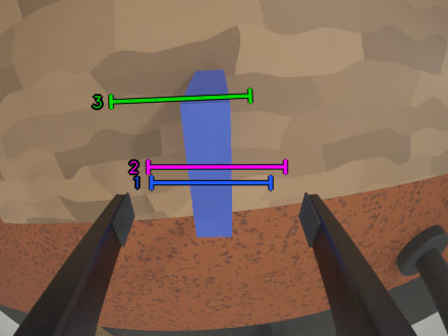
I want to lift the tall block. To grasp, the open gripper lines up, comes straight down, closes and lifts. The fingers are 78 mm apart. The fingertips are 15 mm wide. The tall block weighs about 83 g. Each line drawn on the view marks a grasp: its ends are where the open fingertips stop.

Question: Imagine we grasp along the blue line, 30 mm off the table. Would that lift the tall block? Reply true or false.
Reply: true
